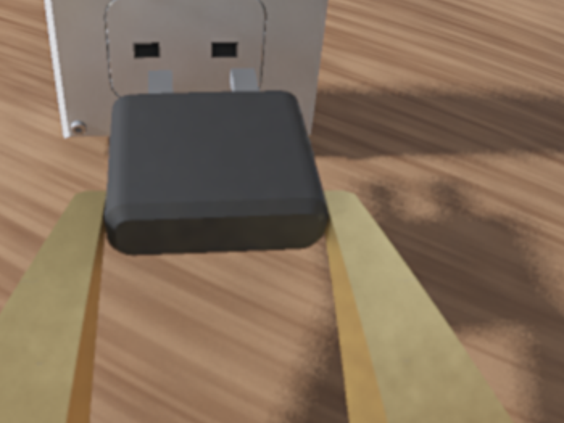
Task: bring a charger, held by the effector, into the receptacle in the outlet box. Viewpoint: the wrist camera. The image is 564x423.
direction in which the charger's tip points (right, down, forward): [-0.05, -0.70, 0.71]
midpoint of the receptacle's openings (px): (185, 49)
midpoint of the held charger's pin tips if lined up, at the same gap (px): (185, 72)
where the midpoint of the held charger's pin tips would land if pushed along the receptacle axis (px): (200, 51)
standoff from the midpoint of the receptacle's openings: 12.1 mm
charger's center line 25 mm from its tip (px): (207, 132)
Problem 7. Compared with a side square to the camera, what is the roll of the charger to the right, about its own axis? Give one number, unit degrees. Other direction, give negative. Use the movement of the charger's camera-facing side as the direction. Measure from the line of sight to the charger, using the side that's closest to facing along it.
6
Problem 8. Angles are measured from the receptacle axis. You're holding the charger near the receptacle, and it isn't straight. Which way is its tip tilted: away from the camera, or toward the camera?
toward
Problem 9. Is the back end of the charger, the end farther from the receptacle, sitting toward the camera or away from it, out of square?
Away from it
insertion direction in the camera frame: [-0.01, -0.68, 0.73]
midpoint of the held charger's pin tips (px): (201, 74)
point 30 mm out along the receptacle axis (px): (186, 111)
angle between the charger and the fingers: 4°
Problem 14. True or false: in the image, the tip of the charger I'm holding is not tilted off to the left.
False
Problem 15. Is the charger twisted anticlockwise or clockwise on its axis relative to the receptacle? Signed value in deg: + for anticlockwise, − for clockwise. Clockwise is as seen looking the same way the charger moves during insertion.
0
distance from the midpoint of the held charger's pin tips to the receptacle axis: 4.2 mm
